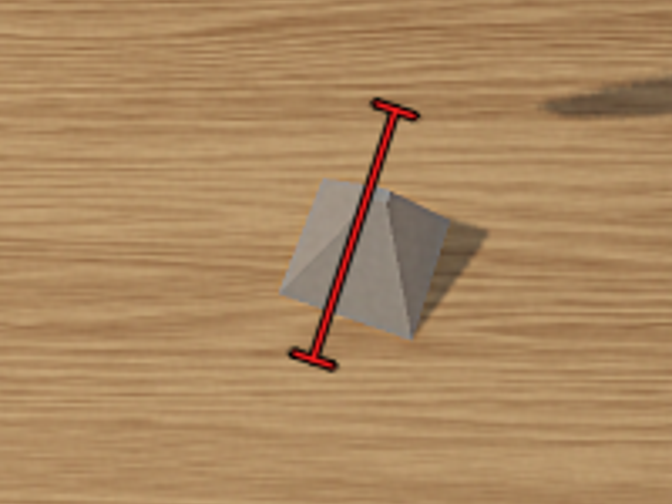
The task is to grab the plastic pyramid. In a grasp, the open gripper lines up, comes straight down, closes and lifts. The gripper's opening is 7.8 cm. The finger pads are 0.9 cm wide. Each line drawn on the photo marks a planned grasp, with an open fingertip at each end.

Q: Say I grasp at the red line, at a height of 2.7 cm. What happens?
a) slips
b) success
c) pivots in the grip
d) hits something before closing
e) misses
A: b
